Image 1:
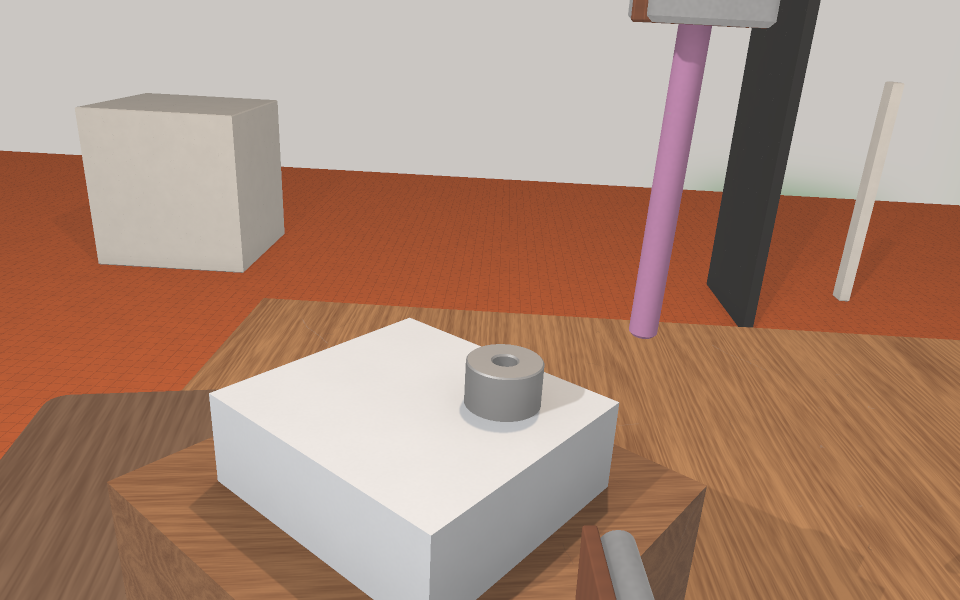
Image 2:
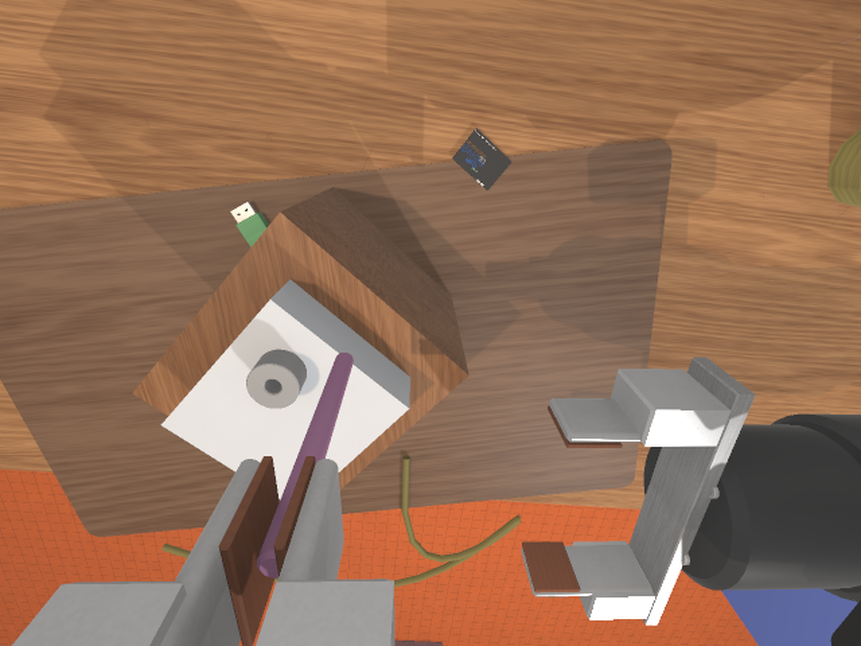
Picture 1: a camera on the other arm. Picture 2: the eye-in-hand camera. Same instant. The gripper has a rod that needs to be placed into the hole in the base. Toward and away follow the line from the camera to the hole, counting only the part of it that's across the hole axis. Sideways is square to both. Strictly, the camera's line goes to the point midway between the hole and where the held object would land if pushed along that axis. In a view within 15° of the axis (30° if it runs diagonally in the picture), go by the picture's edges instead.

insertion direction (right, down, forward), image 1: [-0.05, 0.93, 0.37]
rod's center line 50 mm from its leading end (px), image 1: (685, 81)
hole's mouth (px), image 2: (272, 387)
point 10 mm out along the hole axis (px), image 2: (263, 401)
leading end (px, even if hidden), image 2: (344, 359)
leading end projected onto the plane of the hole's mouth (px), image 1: (628, 430)
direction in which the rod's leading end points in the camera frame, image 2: [-0.04, -0.37, 0.93]
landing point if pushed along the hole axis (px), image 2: (354, 330)
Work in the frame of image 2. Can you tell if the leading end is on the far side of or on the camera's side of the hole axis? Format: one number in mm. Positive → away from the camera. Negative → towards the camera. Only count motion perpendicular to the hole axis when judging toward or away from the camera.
-36.5
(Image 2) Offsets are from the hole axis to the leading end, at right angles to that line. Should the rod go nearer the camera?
No
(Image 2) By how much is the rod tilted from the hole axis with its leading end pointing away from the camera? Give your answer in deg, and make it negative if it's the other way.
+1.3
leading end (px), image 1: (642, 334)
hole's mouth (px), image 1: (505, 360)
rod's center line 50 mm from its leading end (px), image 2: (307, 468)
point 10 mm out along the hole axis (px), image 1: (507, 324)
